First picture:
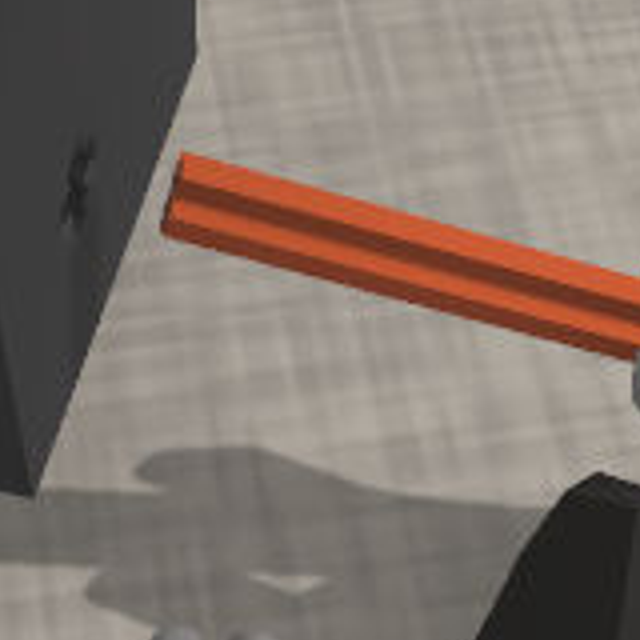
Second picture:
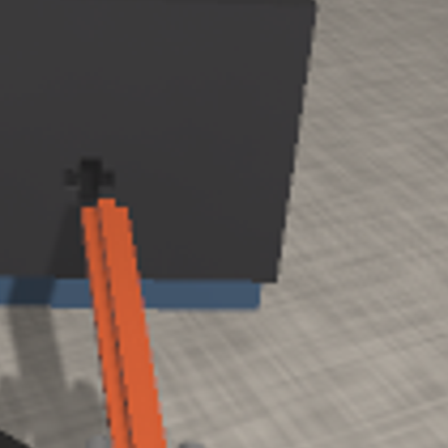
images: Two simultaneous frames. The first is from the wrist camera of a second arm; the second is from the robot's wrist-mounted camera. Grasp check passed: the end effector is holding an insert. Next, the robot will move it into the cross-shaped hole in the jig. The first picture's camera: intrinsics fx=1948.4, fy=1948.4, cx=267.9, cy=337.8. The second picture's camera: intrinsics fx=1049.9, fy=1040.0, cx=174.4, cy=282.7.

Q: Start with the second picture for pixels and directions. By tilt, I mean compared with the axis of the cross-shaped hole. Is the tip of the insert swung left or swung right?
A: It's swung left.
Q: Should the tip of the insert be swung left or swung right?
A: It should be swung right.
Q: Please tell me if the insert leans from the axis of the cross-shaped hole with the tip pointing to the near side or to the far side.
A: Near side
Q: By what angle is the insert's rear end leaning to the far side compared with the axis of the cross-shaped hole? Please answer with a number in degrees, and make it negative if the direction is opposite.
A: +16
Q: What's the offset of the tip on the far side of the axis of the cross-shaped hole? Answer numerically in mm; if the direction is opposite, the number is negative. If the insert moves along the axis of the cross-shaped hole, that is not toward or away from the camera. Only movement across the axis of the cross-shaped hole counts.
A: +2
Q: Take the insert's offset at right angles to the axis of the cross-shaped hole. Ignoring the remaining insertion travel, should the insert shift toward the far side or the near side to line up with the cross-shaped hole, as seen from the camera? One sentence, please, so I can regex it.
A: It should shift toward the near side.
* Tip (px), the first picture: (172, 193)
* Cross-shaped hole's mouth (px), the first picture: (79, 185)
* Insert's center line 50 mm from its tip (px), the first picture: (604, 311)
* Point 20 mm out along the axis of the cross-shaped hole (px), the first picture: (263, 223)
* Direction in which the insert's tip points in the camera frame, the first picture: [-0.95, -0.25, -0.17]
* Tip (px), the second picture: (103, 213)
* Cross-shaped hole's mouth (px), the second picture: (89, 180)
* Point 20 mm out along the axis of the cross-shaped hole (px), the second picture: (86, 232)
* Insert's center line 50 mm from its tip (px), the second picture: (134, 420)
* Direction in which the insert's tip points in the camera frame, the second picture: [-0.15, -0.80, 0.58]
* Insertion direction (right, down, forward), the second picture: [-0.04, -0.61, 0.79]
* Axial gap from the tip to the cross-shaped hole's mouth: 9 mm
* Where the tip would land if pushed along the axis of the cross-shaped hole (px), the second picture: (104, 190)
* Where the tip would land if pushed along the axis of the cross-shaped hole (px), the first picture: (90, 176)
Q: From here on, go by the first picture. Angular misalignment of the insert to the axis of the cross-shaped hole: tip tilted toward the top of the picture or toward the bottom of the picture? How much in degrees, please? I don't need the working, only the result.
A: Up, 4 degrees
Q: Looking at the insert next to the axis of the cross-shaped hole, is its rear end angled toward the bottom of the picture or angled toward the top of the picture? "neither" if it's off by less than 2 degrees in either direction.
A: Down
